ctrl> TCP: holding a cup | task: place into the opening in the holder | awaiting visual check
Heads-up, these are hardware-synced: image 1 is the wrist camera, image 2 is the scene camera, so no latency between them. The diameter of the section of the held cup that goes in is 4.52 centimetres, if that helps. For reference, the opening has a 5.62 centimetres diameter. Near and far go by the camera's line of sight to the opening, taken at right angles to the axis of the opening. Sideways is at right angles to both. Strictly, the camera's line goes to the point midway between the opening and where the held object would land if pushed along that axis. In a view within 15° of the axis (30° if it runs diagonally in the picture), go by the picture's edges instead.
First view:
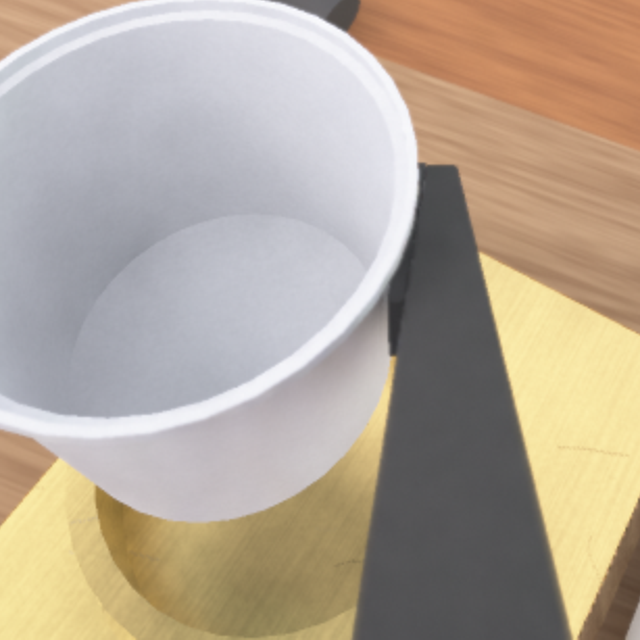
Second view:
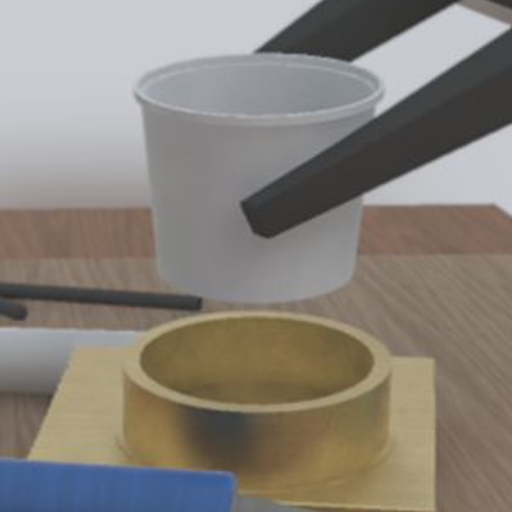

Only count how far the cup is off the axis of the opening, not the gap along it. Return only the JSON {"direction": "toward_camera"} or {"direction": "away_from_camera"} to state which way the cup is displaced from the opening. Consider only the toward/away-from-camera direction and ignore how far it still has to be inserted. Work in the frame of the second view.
{"direction": "toward_camera"}

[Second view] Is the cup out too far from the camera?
No

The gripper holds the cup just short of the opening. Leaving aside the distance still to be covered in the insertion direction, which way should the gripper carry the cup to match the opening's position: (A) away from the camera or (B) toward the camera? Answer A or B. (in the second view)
A
